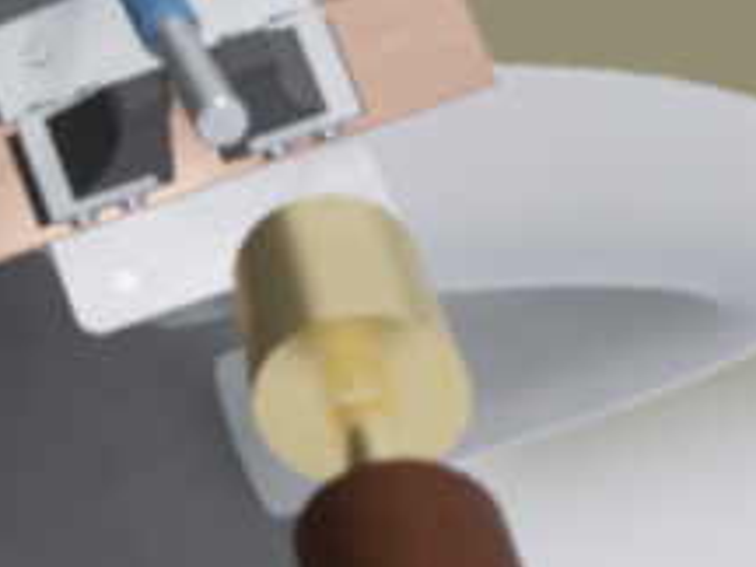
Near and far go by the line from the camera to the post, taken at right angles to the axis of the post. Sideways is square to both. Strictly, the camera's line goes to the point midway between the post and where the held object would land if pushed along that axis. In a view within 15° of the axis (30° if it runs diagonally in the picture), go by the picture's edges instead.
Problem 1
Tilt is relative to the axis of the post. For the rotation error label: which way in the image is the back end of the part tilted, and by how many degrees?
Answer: Left, 7.2°

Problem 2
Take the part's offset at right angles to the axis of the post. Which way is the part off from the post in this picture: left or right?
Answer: right

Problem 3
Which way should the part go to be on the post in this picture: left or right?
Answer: left

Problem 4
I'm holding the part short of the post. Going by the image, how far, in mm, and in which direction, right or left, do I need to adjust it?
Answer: 2 mm, left

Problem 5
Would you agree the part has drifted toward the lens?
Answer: Yes

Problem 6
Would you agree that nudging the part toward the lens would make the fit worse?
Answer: Yes

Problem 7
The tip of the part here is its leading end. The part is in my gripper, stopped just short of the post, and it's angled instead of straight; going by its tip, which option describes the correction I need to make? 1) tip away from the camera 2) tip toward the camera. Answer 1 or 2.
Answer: 2

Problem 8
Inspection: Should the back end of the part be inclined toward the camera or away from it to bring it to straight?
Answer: The back end should be inclined 5.8° away from the camera.

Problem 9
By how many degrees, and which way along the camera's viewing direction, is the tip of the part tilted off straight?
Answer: 5.8° away from the camera
